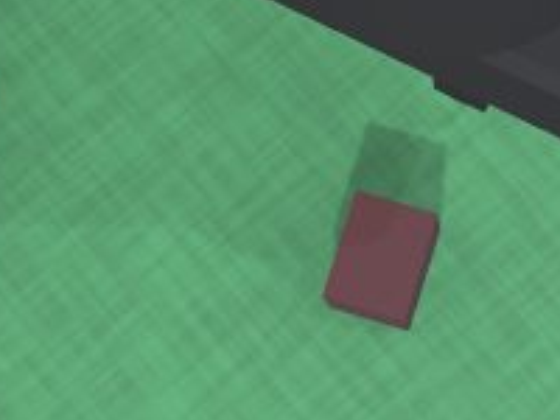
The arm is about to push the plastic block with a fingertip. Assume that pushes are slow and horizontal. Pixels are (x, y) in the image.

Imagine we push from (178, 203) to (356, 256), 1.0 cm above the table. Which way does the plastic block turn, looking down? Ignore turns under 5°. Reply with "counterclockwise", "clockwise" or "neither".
neither
